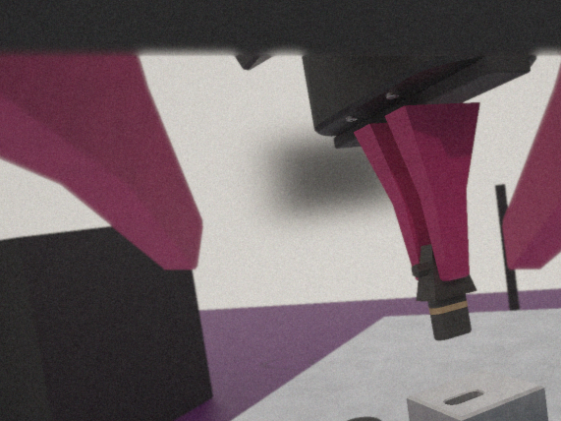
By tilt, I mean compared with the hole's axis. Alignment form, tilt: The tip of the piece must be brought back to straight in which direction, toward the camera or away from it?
The tip must be brought back 3.1° away from the camera.

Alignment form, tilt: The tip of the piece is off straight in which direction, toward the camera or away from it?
The tip is off straight by 3.1° toward the camera.

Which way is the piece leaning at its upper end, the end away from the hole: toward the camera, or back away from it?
Back away from it

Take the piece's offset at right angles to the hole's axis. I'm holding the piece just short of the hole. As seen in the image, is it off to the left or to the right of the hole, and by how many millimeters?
To the left, 1.3 mm

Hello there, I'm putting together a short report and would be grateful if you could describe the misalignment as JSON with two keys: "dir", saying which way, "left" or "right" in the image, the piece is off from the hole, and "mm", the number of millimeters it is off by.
{"dir": "left", "mm": 1.3}

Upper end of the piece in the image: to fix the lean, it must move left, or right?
right

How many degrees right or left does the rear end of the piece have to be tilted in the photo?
2.5° right.

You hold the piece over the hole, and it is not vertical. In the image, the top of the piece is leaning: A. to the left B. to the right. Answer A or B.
A

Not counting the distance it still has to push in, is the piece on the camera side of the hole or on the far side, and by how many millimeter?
On the far side, 5.8 mm.
